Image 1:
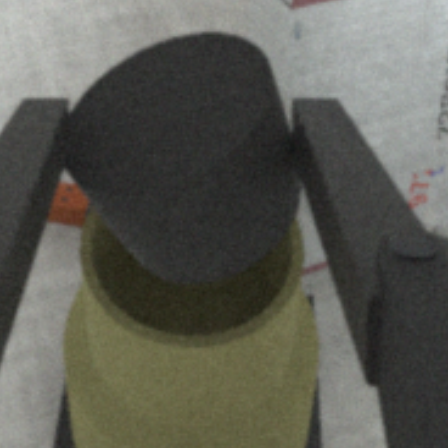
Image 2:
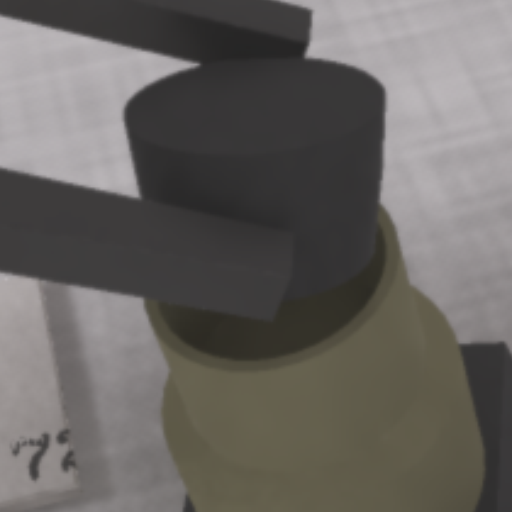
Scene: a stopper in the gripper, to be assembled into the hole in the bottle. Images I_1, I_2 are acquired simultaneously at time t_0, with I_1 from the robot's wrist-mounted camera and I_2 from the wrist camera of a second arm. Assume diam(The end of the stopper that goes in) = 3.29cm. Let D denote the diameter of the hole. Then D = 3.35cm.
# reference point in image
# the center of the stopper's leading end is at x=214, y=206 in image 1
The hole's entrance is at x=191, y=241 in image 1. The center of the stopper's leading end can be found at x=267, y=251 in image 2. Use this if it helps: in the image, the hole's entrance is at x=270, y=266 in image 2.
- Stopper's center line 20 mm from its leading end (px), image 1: x=169, y=116
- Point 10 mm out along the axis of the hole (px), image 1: x=192, y=202
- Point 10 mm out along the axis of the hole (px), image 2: x=254, y=218
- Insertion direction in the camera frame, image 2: [0.17, 0.72, 0.67]
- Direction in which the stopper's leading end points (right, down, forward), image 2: [0.05, 0.93, 0.37]
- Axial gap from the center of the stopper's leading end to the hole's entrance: 7.1 mm
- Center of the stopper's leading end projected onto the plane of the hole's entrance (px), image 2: x=278, y=285
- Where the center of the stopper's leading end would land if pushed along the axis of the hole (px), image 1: x=214, y=234

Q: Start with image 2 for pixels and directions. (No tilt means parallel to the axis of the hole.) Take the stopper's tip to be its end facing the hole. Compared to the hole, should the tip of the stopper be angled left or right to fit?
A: Right.

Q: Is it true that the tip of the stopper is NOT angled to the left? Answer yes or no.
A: no

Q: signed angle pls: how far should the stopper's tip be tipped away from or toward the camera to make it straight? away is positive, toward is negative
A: +19°

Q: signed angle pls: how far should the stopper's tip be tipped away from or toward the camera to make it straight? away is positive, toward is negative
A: +19°

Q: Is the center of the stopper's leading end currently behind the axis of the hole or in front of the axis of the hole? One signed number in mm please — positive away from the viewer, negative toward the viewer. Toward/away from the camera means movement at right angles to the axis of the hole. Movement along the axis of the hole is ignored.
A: -4.0
